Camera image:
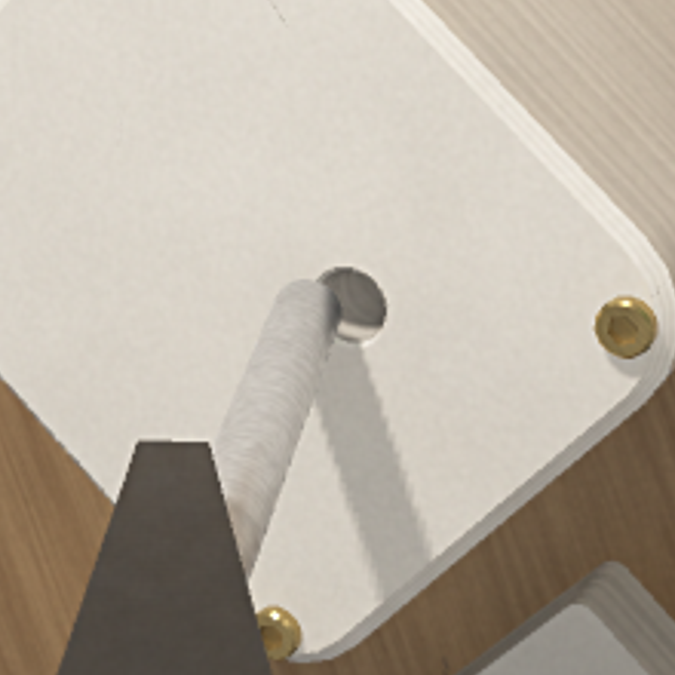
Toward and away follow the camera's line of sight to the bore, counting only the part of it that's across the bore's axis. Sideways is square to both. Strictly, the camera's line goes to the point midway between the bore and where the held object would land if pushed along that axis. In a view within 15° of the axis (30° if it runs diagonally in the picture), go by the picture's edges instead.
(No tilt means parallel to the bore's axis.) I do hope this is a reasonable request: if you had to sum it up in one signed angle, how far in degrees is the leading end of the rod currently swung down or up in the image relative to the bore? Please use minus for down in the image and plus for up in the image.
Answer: +13°
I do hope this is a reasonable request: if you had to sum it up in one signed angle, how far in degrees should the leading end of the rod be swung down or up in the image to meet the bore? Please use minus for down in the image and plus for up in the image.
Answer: -13°
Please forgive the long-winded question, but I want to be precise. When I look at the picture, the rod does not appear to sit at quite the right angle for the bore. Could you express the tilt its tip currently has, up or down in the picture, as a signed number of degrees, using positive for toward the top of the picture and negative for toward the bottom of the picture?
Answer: +13°
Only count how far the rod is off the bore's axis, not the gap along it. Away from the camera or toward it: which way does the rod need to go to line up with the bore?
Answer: toward
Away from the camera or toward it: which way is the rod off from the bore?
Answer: away
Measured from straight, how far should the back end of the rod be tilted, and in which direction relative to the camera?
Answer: 10°, away from the camera
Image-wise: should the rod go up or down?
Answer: Down
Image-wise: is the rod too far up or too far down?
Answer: Too far up
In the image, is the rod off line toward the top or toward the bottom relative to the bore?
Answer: Toward the top
